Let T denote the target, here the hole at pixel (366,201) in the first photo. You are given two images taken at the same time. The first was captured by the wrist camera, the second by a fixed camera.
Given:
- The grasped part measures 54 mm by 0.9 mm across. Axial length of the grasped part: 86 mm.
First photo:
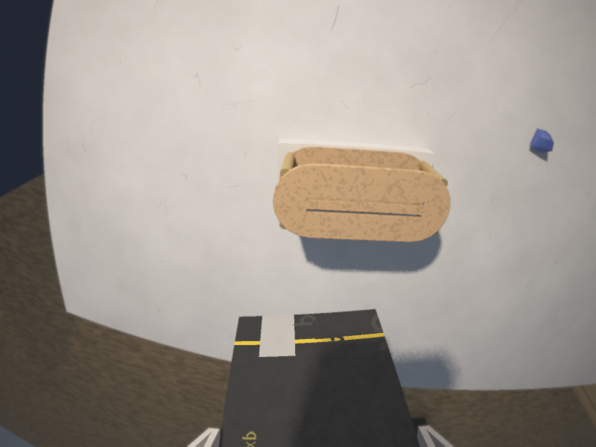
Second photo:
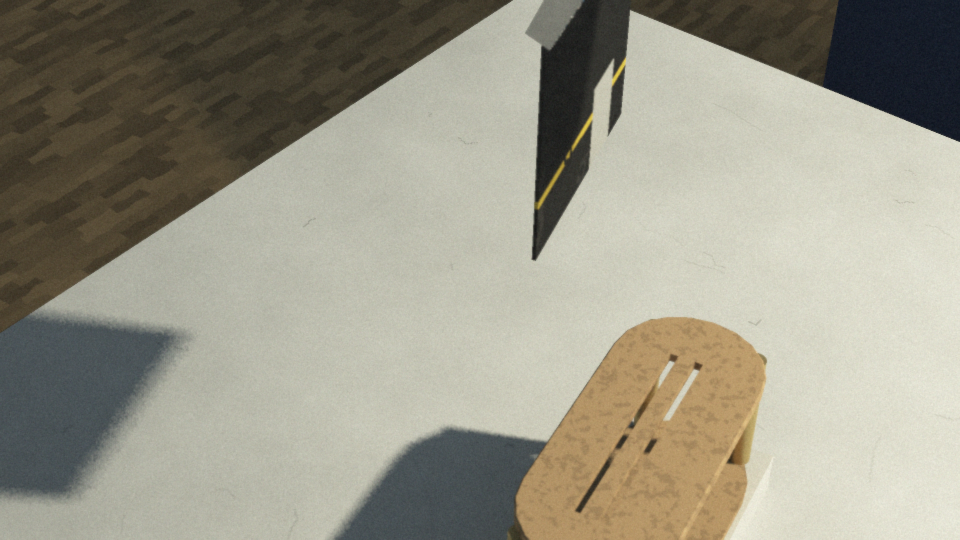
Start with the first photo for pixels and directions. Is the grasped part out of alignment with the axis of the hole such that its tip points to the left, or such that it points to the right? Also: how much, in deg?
4° left
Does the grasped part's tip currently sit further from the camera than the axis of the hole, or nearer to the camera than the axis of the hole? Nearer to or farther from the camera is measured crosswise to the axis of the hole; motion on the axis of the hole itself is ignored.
Further
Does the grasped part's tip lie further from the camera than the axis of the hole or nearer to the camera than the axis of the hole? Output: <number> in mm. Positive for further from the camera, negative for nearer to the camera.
+26
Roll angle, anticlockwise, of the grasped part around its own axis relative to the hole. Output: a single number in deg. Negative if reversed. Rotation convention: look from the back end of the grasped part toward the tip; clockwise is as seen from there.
+4
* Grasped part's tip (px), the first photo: (307, 314)
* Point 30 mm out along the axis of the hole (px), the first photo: (378, 231)
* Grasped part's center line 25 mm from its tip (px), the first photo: (311, 361)
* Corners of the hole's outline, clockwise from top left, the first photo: (307, 196), (423, 203), (422, 207), (307, 200)
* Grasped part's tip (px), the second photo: (578, 183)
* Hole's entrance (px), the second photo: (653, 438)
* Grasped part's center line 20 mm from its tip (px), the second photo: (583, 111)
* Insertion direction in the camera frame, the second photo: [-0.03, 0.77, 0.63]
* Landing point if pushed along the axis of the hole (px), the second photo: (567, 325)
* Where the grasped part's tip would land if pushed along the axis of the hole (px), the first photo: (308, 259)
